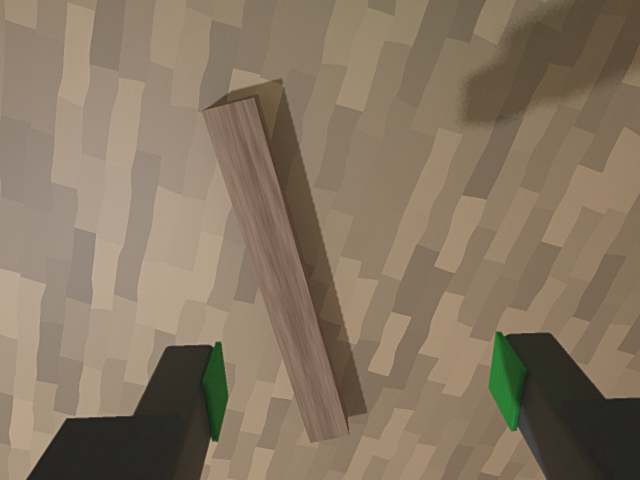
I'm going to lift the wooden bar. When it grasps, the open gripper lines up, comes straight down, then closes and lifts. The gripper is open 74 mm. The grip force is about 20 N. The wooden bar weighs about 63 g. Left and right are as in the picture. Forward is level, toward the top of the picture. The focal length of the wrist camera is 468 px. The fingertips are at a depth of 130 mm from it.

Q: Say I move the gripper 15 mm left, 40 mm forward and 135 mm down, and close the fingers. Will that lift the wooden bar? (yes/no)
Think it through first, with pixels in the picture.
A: Open fingertips: (234, 139) and (378, 134)
Their height above the table: 8 mm
Way in: a finger hits the wooden bar at (228, 123).
Answer: no

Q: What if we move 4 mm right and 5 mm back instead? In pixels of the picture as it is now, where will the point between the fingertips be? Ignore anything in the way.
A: (372, 380)

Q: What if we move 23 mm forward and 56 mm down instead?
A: (346, 218)
